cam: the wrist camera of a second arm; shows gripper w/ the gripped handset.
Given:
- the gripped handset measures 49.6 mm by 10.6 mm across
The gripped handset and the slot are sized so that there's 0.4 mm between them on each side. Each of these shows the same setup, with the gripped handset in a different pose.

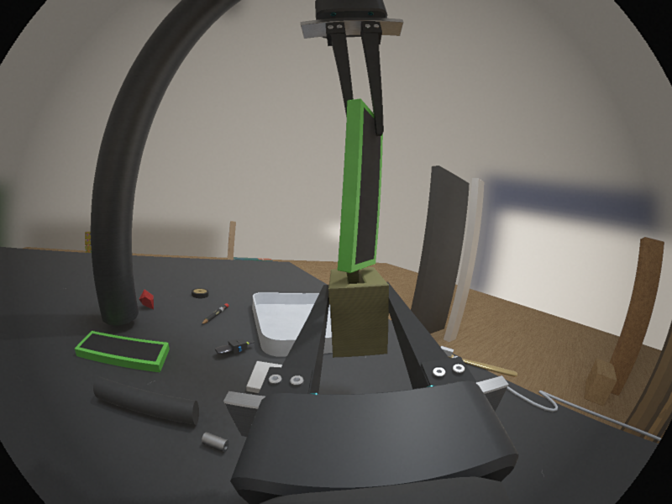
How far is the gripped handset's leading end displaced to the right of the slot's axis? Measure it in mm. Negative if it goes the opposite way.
3.4
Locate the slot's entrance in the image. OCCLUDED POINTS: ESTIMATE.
[354, 275]
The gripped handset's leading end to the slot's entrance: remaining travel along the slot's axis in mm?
6.6 mm

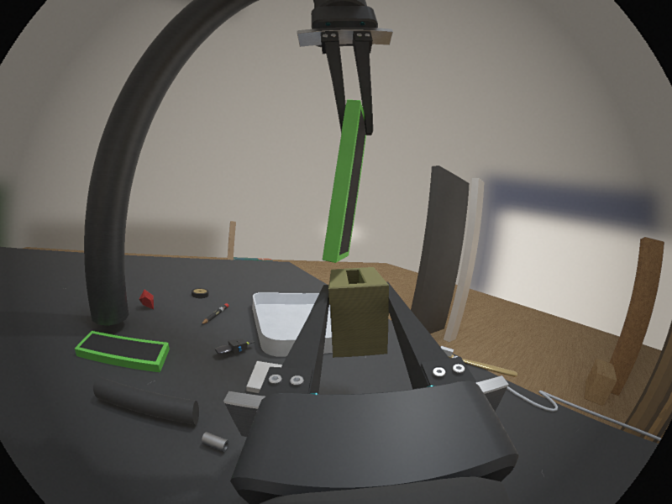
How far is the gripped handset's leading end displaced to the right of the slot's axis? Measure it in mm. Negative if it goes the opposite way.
-13.3
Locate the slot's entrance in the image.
[354, 275]
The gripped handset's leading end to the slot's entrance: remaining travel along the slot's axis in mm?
13.0 mm

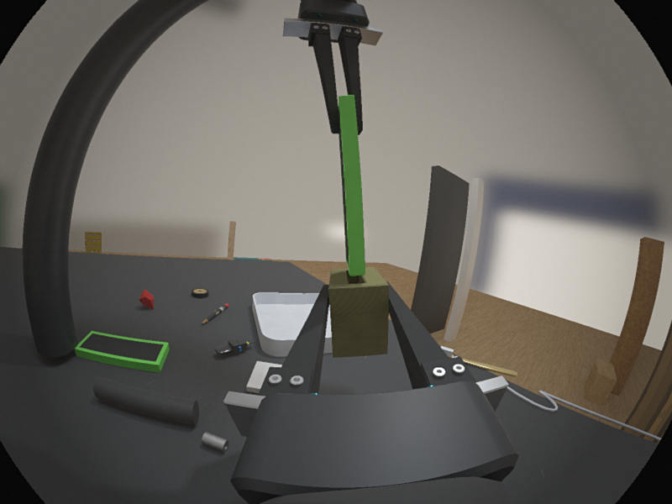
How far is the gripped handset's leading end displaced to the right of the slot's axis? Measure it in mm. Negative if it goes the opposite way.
0.2
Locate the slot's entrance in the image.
[354, 275]
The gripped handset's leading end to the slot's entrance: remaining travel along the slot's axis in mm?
6.7 mm

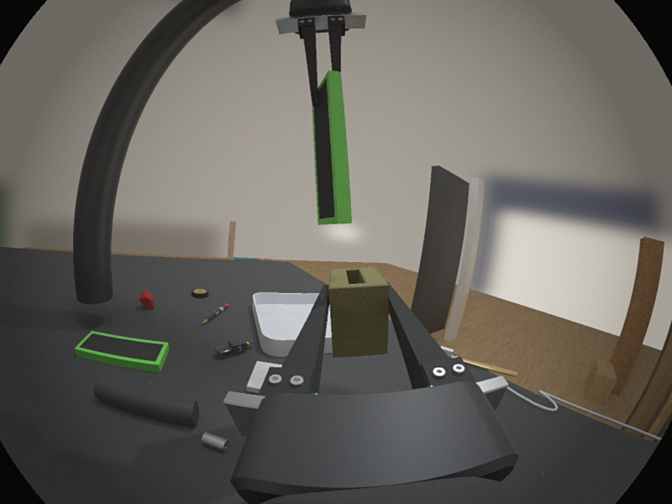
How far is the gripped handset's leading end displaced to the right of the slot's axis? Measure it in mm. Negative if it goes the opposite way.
-14.8
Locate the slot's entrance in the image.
[354, 275]
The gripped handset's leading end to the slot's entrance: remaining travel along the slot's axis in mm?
40.4 mm

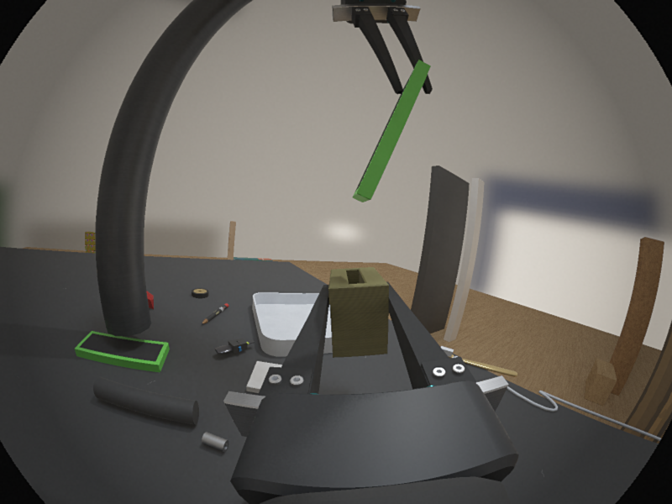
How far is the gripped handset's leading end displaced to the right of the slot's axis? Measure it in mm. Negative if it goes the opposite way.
7.2
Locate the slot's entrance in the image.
[354, 275]
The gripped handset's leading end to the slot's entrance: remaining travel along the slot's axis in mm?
58.8 mm

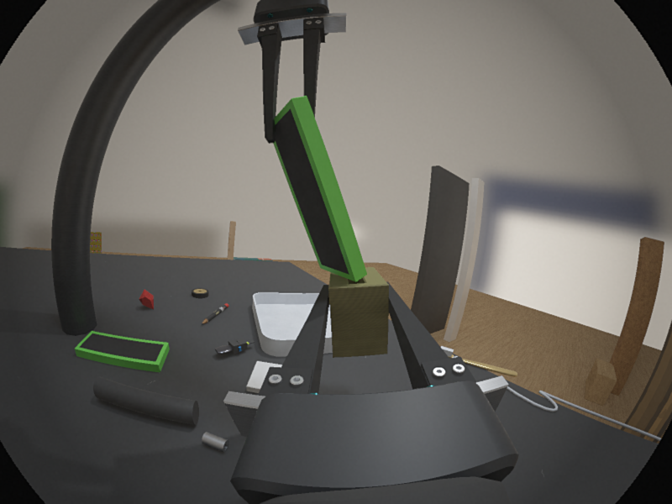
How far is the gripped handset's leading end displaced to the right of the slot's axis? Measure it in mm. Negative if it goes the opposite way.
-9.7
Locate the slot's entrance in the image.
[354, 275]
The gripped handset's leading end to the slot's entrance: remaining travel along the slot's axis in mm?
4.1 mm

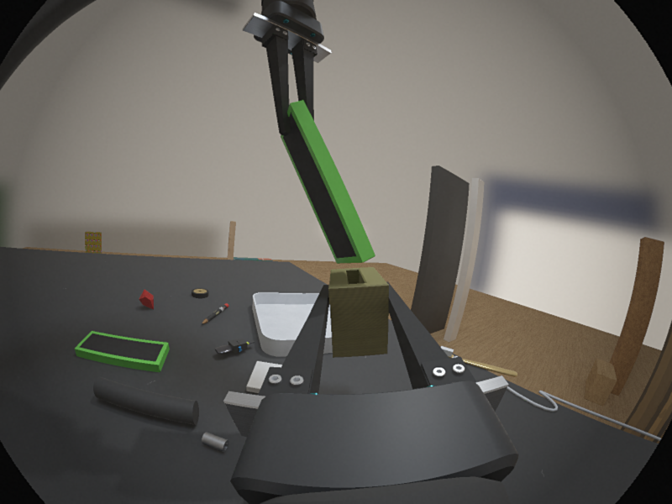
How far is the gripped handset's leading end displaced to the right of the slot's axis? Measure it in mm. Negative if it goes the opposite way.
0.2
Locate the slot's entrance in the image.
[354, 275]
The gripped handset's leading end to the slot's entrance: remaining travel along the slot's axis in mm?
12.3 mm
